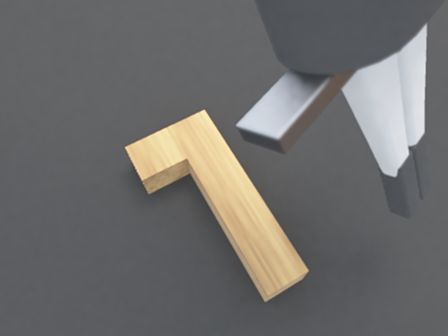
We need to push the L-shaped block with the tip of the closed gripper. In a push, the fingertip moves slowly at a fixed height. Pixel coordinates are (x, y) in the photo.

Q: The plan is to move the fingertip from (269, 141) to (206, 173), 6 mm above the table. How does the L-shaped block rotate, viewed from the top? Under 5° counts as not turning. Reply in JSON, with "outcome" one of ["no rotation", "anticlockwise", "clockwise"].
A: {"outcome": "anticlockwise"}
